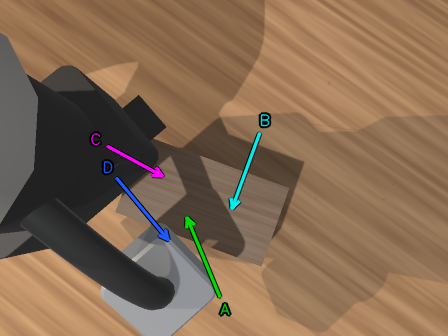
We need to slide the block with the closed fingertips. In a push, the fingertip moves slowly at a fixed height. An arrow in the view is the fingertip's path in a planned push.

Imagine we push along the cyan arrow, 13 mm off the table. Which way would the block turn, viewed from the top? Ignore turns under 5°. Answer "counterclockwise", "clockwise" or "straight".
clockwise
